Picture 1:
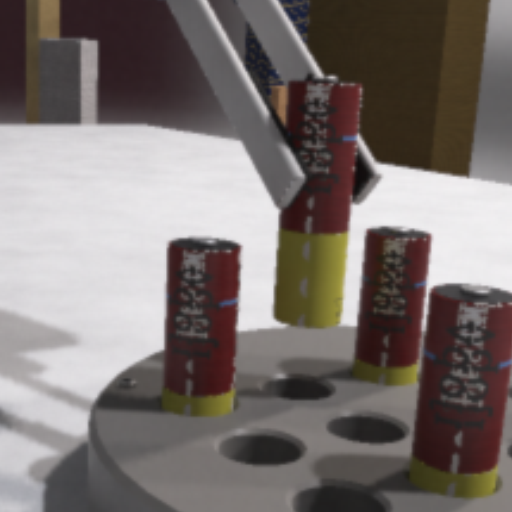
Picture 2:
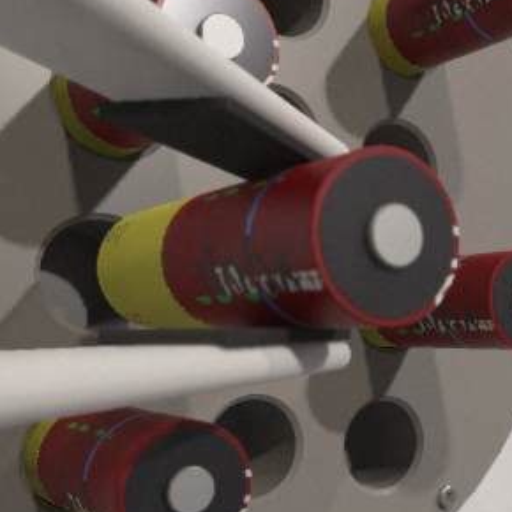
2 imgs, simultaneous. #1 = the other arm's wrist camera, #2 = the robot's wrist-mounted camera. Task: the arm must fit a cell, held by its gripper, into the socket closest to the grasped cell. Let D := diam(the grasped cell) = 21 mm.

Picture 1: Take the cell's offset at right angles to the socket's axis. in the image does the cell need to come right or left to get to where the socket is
left

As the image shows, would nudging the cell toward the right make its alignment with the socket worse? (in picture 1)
Yes

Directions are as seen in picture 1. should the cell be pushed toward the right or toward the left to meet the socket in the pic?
toward the left

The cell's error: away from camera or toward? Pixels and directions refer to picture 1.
Toward the camera.

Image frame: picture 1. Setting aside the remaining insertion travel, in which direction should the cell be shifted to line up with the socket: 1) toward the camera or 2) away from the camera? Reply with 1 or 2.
2

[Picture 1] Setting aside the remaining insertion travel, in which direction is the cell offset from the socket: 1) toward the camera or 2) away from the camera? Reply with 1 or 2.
1
